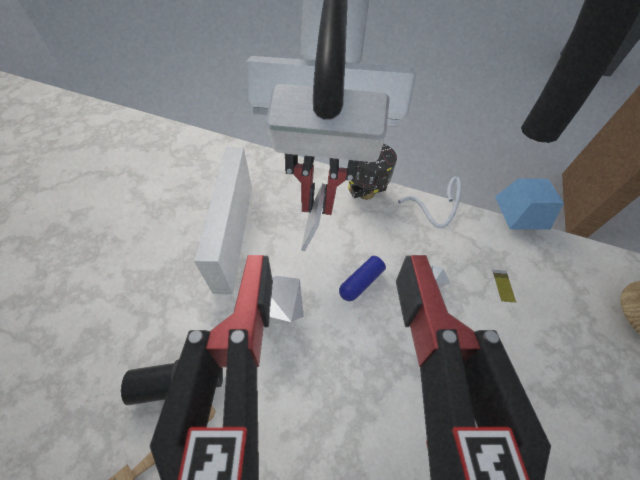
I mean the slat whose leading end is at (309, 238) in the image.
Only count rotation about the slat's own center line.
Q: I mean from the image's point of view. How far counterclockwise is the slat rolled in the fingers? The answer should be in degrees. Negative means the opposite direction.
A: -17.2
